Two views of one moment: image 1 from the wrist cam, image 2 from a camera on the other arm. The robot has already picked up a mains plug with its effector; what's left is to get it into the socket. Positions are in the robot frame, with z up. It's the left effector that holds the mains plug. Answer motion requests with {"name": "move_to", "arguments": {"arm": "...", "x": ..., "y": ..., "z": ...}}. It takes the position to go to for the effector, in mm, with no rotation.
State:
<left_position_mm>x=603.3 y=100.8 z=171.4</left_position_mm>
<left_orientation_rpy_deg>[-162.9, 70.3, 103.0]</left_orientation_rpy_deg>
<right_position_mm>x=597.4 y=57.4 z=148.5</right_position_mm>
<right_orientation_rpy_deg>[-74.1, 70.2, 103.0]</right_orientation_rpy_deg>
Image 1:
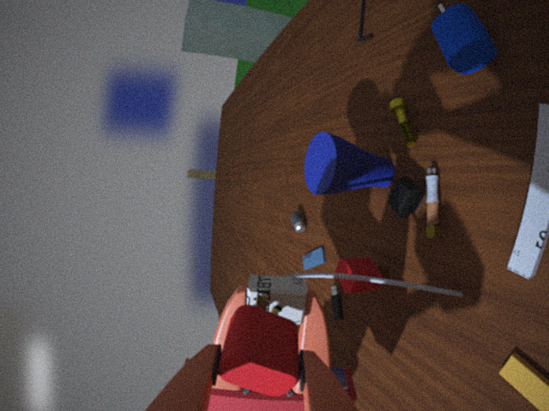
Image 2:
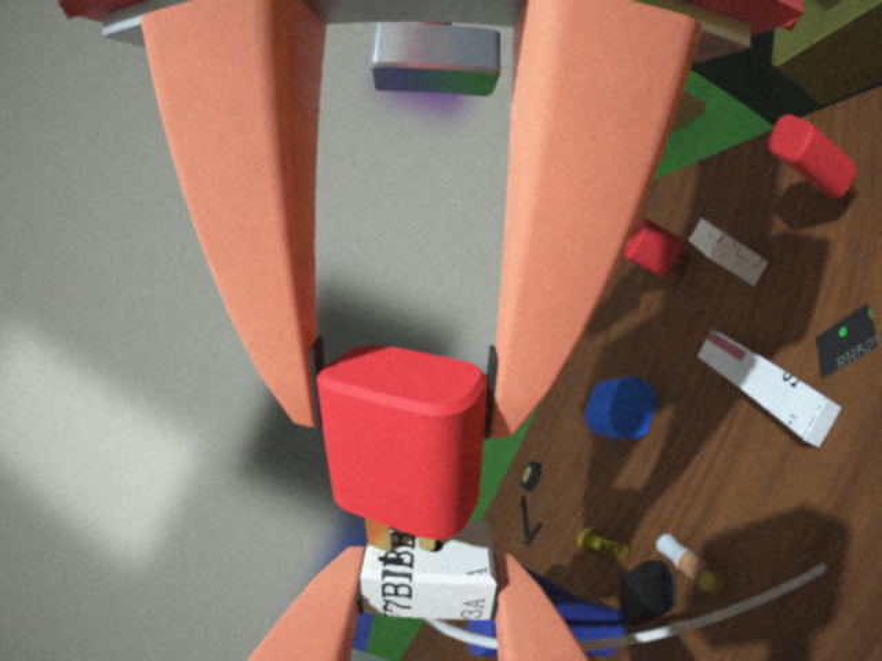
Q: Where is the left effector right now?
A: x=603.3 y=100.8 z=171.4
